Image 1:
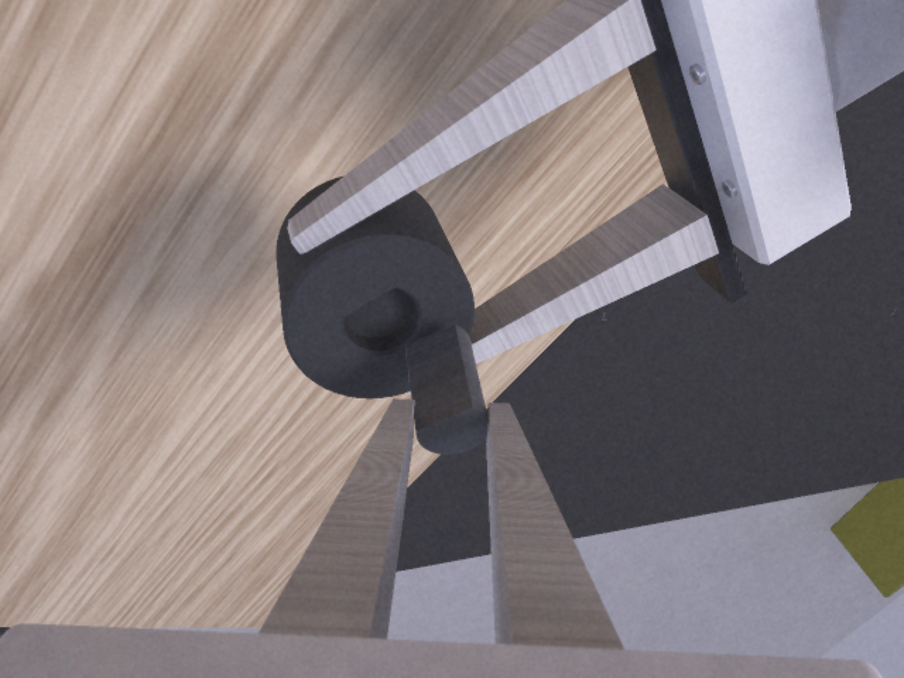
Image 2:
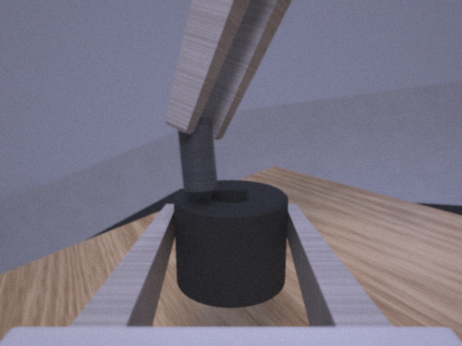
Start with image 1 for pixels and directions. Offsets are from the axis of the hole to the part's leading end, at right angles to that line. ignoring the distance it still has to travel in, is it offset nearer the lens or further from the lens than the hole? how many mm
further from the lens, 9.2 mm

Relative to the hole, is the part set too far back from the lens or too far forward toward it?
Too far back from the lens, 9.2 mm.

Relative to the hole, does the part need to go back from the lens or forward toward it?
Forward toward the lens, 9.2 mm.

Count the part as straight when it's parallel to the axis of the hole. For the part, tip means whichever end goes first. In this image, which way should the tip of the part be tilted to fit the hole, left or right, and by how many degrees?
Left, 7 degrees

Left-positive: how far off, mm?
-11.7 mm

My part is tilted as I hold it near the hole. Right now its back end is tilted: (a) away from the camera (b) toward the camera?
a

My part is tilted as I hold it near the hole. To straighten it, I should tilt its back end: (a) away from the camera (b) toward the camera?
b

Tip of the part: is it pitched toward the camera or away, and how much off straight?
Toward, 7°
